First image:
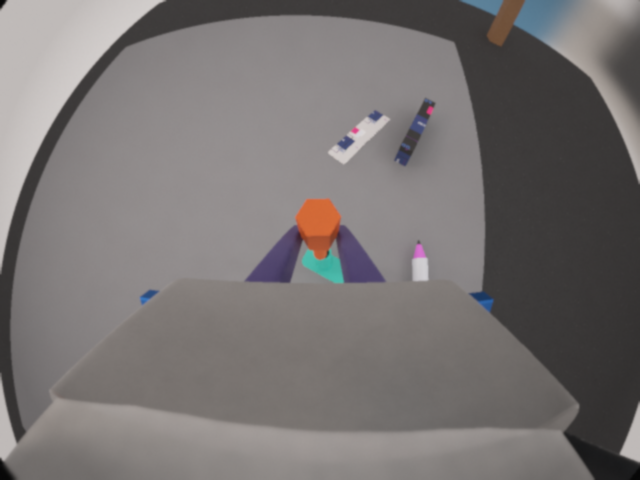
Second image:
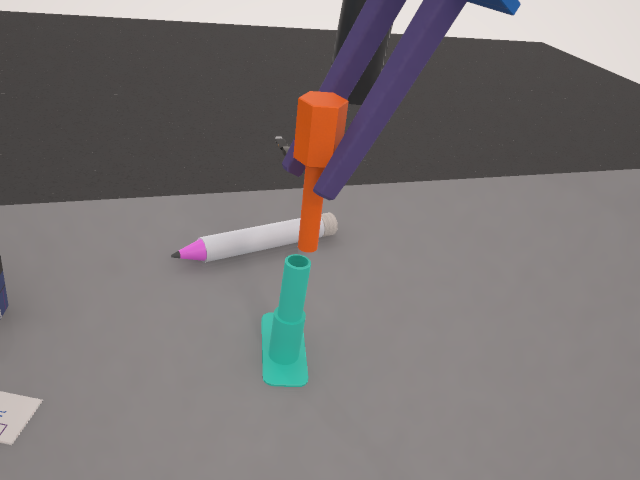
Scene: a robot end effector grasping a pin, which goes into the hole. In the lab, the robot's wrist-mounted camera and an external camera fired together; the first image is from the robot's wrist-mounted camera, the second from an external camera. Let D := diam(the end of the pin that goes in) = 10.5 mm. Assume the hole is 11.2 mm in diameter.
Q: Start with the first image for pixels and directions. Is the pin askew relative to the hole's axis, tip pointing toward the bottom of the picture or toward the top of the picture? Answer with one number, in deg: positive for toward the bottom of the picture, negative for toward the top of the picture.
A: 2.4
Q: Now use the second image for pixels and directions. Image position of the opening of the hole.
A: (298, 261)
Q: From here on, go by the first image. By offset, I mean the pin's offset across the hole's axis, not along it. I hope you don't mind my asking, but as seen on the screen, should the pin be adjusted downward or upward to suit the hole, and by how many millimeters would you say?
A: Upward, 3.0 mm
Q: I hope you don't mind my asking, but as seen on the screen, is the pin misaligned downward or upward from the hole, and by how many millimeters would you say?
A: Downward, 3.0 mm
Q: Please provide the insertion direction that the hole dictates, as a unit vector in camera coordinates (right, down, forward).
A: [0.02, 0.26, 0.96]
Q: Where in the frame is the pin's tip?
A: (320, 253)
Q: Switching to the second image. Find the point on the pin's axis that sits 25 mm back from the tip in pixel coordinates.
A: (312, 205)
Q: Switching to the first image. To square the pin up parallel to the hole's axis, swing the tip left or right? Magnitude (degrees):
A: 1.2° right
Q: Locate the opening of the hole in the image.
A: (323, 252)
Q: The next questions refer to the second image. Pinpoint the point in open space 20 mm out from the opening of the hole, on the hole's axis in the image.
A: (303, 229)
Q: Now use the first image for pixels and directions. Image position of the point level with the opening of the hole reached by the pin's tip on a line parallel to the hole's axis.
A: (320, 255)
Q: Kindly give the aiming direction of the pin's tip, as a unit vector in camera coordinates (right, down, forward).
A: [0.00, 0.30, 0.95]
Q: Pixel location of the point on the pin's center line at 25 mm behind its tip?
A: (319, 245)
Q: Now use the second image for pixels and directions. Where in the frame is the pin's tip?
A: (307, 247)
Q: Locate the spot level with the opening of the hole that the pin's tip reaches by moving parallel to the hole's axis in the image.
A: (305, 262)
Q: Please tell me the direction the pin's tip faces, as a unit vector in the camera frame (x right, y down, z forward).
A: [-0.10, 0.84, 0.53]
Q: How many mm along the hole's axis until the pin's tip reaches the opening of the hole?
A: 9.8 mm
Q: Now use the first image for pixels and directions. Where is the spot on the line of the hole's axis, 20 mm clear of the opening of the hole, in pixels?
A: (322, 247)
